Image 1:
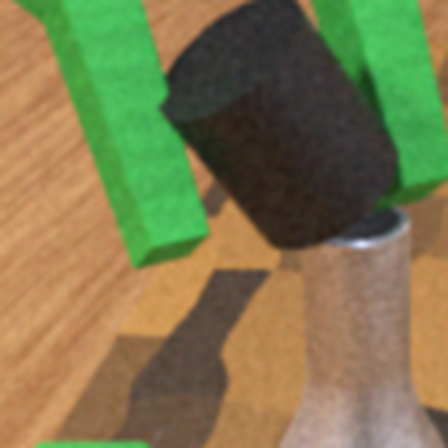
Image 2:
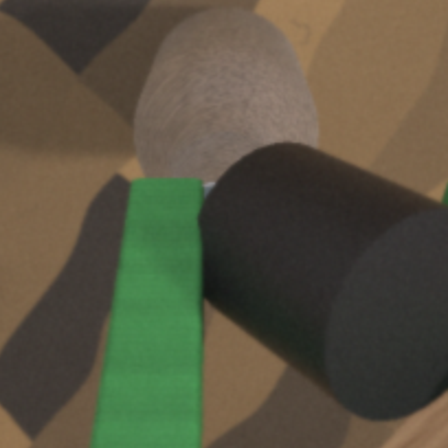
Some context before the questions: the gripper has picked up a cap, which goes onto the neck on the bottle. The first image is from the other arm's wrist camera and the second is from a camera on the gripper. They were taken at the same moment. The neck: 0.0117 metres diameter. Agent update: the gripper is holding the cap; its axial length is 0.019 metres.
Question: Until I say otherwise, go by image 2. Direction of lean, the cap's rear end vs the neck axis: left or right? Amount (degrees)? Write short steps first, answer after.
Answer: Leading end at [271, 232]
10 mm back along its center line: [342, 274]
If it were straight, that would be at [277, 279]
The difference has a component of 67.0 px right
At about 12.81 px/mm, that's 67.0 / 12.81 = 5.2 mm
Its rear end leans asin(5.2 / 10) = 31° that way, so its leading end points left
Final answer: Right, 31 degrees

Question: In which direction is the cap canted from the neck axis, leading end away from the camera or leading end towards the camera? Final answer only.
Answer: Towards

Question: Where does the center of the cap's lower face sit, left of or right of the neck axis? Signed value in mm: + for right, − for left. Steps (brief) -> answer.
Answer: Leading end at [271, 232], neck at [225, 240]
Gap along the axis ≈ 5.4 mm
Pushed straight on, it lands at [269, 211]
Its miss has a component of 45.4 px right
Scale that way ≈ 10.72 px/mm
Offset = 45.4 / 10.72 = 4.2 mm
Final answer: 4.2

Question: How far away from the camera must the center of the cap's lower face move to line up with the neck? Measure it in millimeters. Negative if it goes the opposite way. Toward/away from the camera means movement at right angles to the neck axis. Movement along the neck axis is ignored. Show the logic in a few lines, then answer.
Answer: Image 2: leading end at [271, 232], neck at [225, 240]
Image 1: leading end at [329, 190], neck at [354, 220]
Let g be the gap along the axis, d the offset away from image 2's camera, and s the offset to the right in image 2
s ≈ 4.2 mm
In image 2 it looks -0.7 mm out along the axis: 0.37 g + 0.93 d - 0.06 s = -0.7
In image 1 it looks 3.1 mm out along the axis: 0.9 g + 0.38 d - 0.2 s = 3.1
Solving: g = 5.5 mm, d = -2.7 mm
Final answer: 2.7
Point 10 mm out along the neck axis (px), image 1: [351, 130]
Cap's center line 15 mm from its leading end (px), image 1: [248, 84]
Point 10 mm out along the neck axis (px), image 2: [224, 284]
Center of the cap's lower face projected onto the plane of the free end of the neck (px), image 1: [330, 239]

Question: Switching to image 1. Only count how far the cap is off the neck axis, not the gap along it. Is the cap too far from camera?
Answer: No

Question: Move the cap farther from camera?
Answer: Yes
